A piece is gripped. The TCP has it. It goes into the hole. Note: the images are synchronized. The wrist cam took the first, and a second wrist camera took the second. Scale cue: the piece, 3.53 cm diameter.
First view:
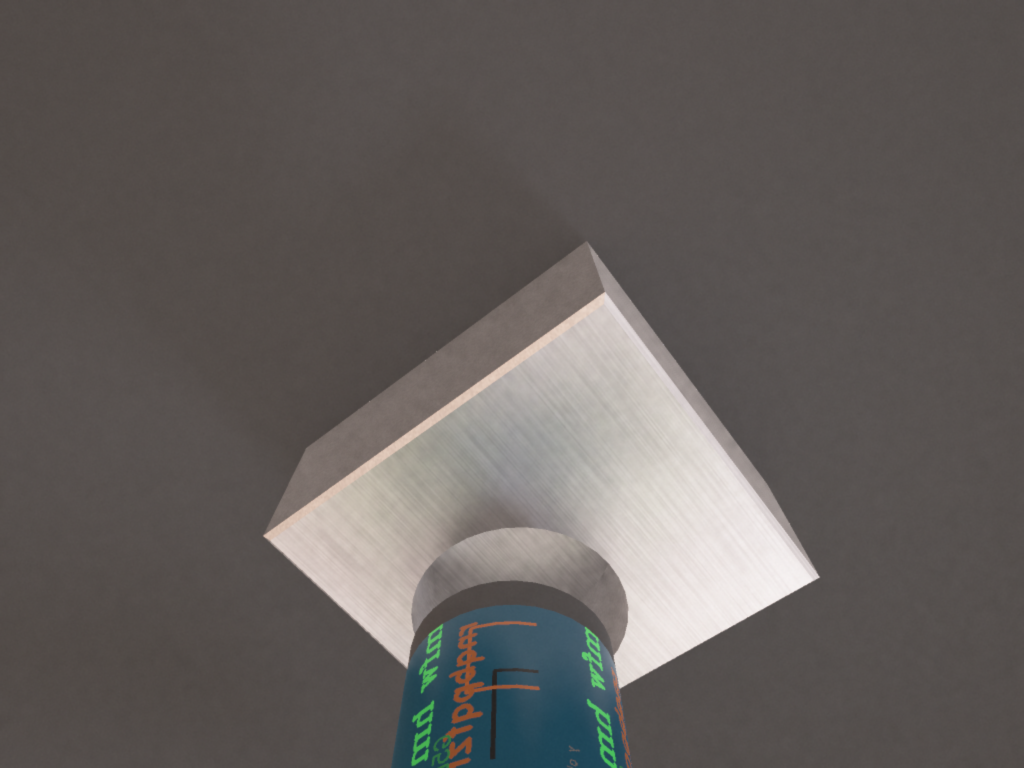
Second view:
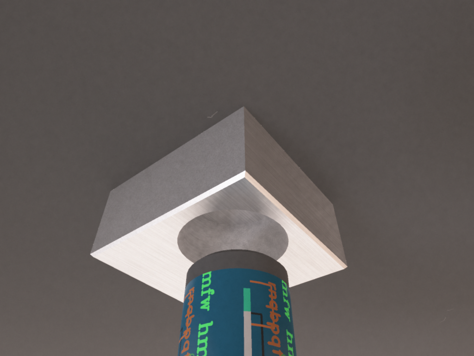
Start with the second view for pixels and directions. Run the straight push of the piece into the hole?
Yes. It's lined up and straight, so slide it straight in.
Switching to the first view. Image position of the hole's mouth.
(519, 618)
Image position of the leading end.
(511, 654)
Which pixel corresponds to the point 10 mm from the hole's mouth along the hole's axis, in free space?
(520, 656)
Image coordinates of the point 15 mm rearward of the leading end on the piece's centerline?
(511, 723)
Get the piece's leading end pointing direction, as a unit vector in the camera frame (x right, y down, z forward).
[0.00, -0.41, 0.91]
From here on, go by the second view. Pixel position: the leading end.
(237, 273)
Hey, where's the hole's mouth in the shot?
(232, 244)
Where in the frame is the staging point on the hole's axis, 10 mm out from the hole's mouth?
(232, 268)
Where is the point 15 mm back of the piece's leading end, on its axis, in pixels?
(237, 315)
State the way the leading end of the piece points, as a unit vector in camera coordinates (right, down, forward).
[0.00, -0.72, 0.69]
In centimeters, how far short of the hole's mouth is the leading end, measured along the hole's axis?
1.12 cm
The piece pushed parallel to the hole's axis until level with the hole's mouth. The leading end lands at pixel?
(237, 246)
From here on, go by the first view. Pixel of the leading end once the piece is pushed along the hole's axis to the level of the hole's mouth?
(511, 611)
